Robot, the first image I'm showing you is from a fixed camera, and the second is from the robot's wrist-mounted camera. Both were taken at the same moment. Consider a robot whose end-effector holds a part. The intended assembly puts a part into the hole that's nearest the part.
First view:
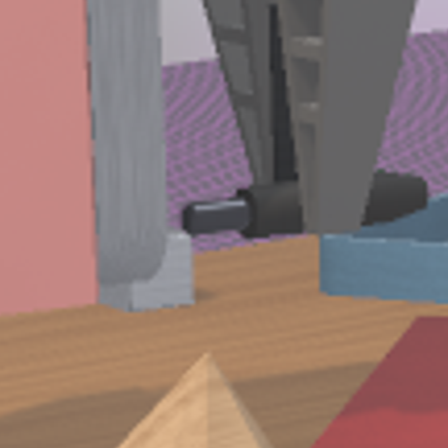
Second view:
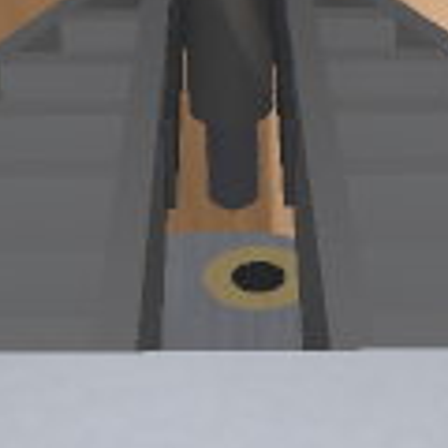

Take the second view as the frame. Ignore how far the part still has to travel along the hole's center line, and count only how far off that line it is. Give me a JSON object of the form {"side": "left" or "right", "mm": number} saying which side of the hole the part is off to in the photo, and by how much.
{"side": "left", "mm": 2.5}
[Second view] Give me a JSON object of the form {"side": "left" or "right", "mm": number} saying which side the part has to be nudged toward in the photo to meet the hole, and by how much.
{"side": "right", "mm": 2.5}
